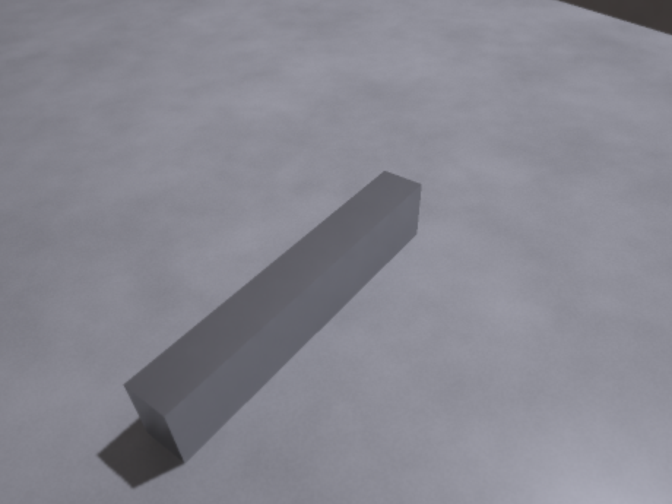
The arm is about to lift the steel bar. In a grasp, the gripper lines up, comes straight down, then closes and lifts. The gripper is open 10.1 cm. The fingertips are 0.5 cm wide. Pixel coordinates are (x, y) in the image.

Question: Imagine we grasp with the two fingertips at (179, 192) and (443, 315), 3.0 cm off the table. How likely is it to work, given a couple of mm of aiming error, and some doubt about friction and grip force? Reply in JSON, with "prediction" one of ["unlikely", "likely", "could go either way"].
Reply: {"prediction": "unlikely"}
